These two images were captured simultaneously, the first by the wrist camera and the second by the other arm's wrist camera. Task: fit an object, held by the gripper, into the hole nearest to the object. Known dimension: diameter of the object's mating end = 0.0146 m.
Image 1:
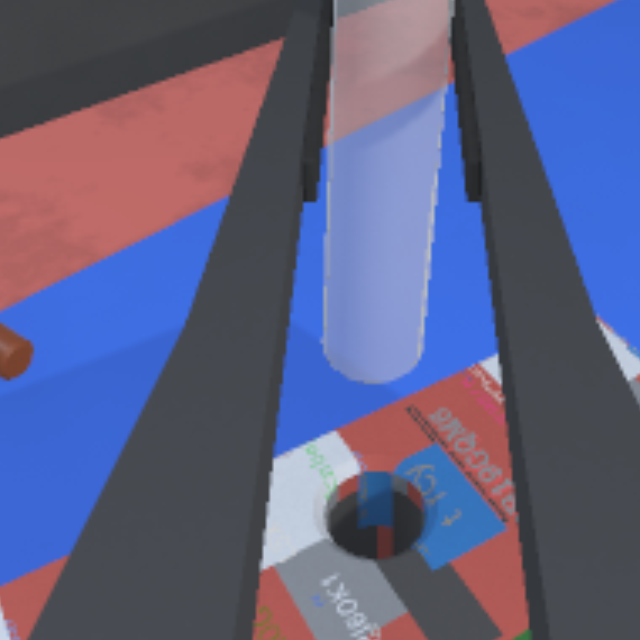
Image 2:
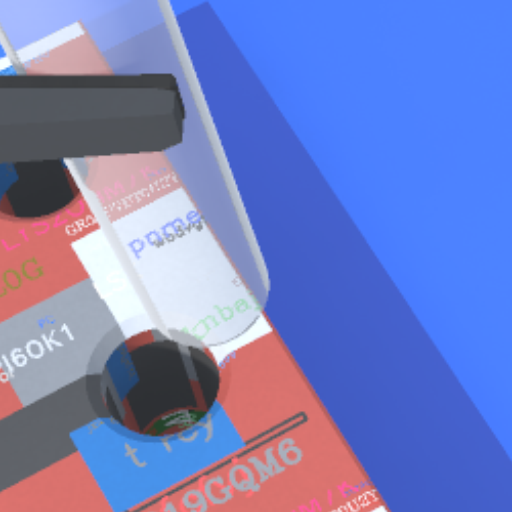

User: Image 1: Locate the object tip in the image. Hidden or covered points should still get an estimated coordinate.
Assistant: [372, 348]
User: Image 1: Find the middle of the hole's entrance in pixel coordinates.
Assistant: [375, 505]
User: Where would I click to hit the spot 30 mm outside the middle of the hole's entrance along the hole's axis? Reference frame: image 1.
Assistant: [374, 345]
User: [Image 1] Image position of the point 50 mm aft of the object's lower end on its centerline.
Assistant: [390, 55]
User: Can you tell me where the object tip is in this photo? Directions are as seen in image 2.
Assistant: [207, 292]
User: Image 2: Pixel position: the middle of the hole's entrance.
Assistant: [158, 376]
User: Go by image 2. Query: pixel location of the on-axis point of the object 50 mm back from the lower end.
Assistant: [95, 43]
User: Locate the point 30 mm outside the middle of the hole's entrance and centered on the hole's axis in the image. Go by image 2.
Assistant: [114, 257]
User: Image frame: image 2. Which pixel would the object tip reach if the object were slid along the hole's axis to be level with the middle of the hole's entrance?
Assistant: [230, 373]
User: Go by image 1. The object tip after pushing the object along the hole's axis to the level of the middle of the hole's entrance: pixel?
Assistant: [373, 455]
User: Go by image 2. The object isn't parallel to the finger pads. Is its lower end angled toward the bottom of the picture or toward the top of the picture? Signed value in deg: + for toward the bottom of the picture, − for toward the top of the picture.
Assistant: -3
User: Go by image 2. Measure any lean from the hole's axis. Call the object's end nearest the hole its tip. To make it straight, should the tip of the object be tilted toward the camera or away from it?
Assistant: The tip should be tilted 2° toward the camera.
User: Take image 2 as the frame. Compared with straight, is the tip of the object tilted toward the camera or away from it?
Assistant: The tip is tilted 2° away from the camera.
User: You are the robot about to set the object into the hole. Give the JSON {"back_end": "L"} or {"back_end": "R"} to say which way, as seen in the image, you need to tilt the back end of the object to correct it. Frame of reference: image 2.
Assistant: {"back_end": "R"}
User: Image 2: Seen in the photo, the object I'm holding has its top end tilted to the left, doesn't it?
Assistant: Yes
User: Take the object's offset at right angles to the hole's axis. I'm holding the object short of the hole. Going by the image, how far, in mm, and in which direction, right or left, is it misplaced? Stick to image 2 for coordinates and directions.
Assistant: 9 mm, right
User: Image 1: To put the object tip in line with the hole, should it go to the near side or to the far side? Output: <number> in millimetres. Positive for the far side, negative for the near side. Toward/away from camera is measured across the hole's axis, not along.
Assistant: -9
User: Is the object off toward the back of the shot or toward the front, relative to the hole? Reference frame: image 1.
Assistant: Toward the back
